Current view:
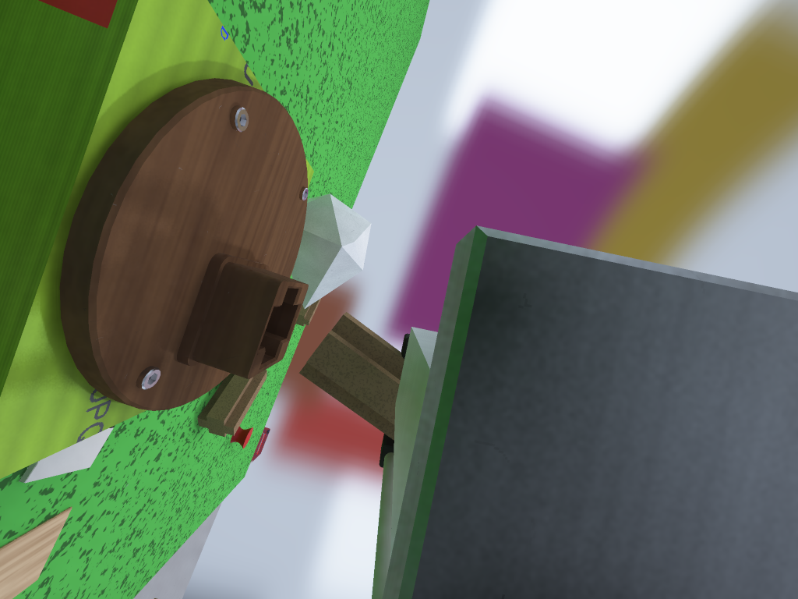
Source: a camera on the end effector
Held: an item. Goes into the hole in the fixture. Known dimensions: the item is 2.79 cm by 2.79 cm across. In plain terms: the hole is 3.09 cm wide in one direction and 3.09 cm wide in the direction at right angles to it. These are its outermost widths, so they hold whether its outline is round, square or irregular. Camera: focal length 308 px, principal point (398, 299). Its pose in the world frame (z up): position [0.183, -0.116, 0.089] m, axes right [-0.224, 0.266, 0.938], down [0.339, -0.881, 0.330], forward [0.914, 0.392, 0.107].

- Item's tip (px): (324, 340)
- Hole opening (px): (282, 325)
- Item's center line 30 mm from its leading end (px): (383, 383)
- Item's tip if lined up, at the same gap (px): (323, 340)
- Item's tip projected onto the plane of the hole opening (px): (283, 326)

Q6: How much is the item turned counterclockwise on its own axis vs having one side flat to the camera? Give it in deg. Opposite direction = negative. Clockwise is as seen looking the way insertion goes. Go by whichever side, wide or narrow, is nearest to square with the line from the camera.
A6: 13.4

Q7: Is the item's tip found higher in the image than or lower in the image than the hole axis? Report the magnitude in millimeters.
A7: Lower, 0.2 mm

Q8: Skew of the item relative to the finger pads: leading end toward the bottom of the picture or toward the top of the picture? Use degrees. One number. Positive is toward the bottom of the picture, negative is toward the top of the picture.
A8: -25.3

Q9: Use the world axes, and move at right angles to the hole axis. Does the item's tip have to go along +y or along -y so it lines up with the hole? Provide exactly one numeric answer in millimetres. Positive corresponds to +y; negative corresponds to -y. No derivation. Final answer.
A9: 0.0

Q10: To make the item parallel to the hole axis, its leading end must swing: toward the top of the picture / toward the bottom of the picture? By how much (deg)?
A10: Down, 16.6°

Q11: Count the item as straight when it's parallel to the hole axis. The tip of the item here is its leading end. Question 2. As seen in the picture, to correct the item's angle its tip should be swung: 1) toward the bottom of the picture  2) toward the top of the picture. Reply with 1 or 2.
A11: 1

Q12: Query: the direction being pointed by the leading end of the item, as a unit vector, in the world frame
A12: [-0.10, 0.29, -0.95]

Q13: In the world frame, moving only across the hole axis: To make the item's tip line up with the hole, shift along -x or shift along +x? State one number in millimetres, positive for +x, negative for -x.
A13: -1.3

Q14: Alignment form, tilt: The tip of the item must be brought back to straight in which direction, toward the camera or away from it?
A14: The tip must be brought back 7.1° away from the camera.

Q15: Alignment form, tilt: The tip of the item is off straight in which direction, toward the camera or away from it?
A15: The tip is off straight by 7.1° toward the camera.

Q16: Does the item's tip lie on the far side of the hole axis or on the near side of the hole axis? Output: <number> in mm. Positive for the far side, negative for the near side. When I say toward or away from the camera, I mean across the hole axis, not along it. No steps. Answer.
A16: 1.3

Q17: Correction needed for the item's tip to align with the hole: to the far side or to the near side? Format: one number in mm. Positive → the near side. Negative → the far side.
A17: 1.3

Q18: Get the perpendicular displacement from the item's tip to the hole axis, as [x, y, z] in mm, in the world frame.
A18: [-1.3, 0.0, -0.1]

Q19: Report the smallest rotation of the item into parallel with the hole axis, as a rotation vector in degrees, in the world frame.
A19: [-15, -10, -1]
